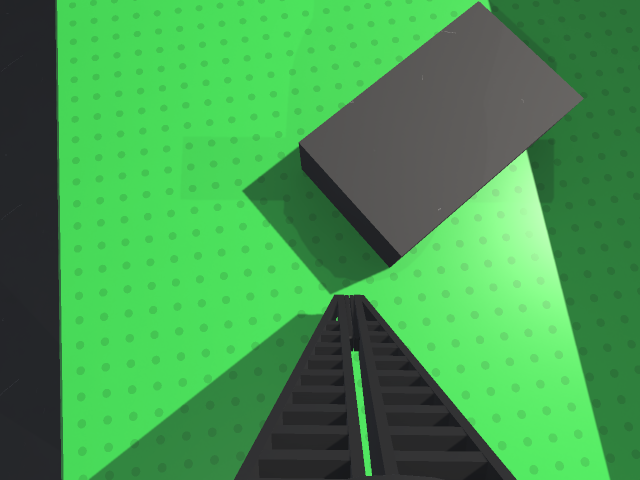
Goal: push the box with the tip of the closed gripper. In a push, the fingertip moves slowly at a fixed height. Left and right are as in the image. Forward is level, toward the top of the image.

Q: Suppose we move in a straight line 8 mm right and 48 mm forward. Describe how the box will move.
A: It slides, and turns clockwise by about 10° (seen from above).

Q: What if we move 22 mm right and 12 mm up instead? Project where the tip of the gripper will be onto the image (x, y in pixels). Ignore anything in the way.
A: (417, 298)

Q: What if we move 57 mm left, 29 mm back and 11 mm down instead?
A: (194, 381)

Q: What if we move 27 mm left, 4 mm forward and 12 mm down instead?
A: (276, 293)

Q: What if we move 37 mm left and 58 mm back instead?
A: (240, 474)
